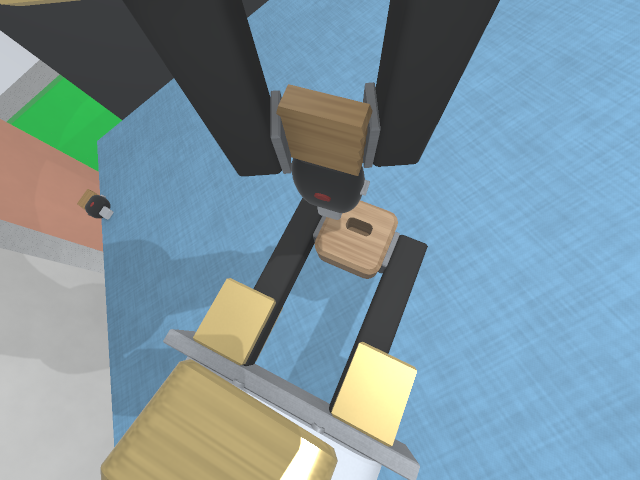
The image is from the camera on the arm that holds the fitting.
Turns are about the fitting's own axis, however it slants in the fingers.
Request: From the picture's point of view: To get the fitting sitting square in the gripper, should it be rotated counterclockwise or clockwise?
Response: counterclockwise

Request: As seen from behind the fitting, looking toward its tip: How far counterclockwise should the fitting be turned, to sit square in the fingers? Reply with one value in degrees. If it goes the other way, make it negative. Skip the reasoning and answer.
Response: 22

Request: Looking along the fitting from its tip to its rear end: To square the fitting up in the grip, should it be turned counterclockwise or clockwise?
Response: clockwise

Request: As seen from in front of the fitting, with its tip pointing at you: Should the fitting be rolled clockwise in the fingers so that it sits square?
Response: yes
